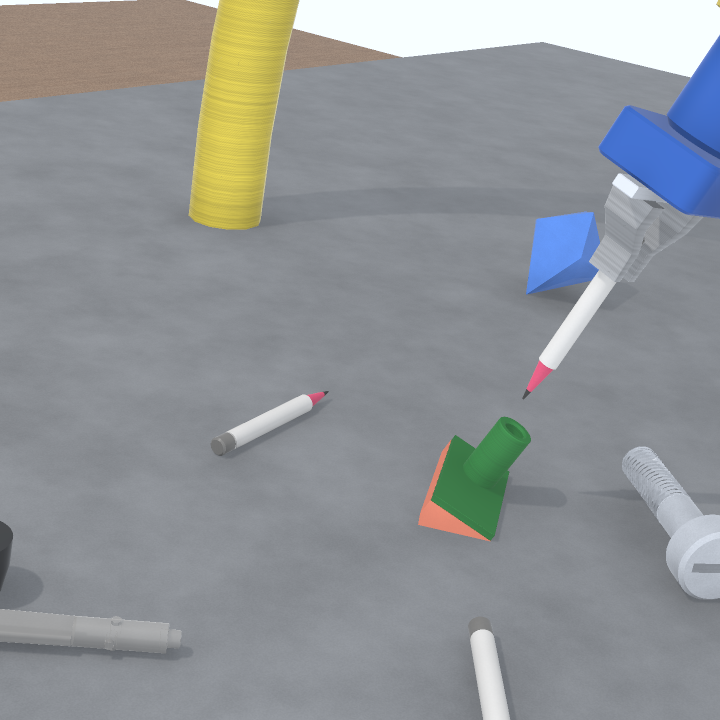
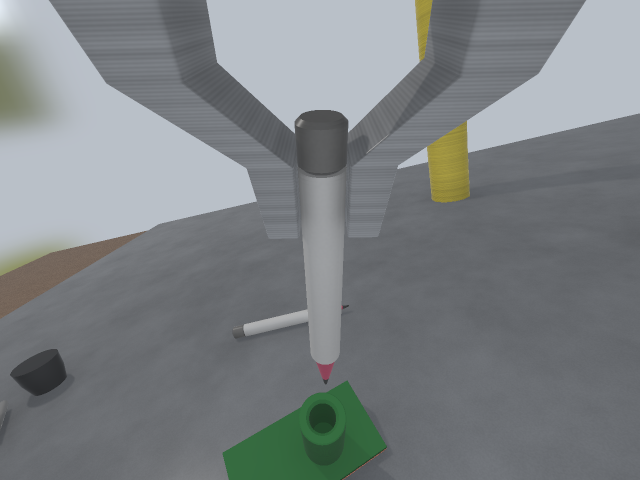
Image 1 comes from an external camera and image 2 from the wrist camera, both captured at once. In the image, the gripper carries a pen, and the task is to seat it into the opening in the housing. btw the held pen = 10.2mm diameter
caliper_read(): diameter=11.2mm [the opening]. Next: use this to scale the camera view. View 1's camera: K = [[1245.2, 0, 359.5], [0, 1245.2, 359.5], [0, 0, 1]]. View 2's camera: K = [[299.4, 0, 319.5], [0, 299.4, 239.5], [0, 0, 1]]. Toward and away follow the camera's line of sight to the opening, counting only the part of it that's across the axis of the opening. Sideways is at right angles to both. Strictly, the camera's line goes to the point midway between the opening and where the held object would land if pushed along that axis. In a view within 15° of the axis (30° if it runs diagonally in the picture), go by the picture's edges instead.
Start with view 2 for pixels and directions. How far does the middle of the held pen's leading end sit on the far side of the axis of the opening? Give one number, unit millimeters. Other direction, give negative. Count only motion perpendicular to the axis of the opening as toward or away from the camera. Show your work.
View 2: leading end at [325, 383], opening at [322, 416]
View 1: leading end at [523, 398], opening at [515, 429]
Let g be the gap along the axis, d the offset away from view 2's camera, and s the offset to the right in view 2
s ≈ 1.8 mm
In view 2 it looks 11.4 mm out along the axis: 0.3 g + 0.95 d - 0.02 s = 11.4
In view 1 it looks 14.6 mm out along the axis: 0.92 g + 0.11 d + 0.38 s = 14.6
Solving: g = 14.2 mm, d = 7.5 mm
=> 7.5
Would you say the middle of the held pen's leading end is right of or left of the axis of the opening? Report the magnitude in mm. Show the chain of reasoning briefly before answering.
Leading end at [325, 383], opening at [322, 416]
Gap along the axis ≈ 14.2 mm
Pushed straight in, it lands at [326, 397]
Its miss has a component of 4.4 px right
Scale that way ≈ 2.39 px/mm
Offset = 4.4 / 2.39 = 1.8 mm
=> right, 1.8 mm
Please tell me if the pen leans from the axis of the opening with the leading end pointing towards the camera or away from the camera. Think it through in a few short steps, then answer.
If it were straight, the pen would be seen about 22° from end-on
It's seen about 26° from end-on
Its tail end leans 26 - 22 = 4° away from the camera, so its leading end points towards the camera
=> towards
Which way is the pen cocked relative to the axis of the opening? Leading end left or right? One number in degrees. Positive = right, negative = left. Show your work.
Leading end at [325, 383]
50 mm back along its center line: [324, 299]
If it were straight, that would be at [323, 309]
The difference has a component of 1.3 px right
At about 3.45 px/mm, that's 1.3 / 3.45 = 0.4 mm
Its tail end leans asin(0.4 / 50) = 0° that way
=> 0
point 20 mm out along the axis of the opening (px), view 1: [538, 400]
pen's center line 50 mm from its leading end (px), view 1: [577, 320]
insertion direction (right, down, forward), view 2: [0.03, 0.74, 0.67]
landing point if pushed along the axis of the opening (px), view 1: [507, 418]
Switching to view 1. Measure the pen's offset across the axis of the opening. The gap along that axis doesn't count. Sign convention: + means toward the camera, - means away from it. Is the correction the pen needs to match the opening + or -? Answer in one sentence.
The correction is +.
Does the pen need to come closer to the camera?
Yes.
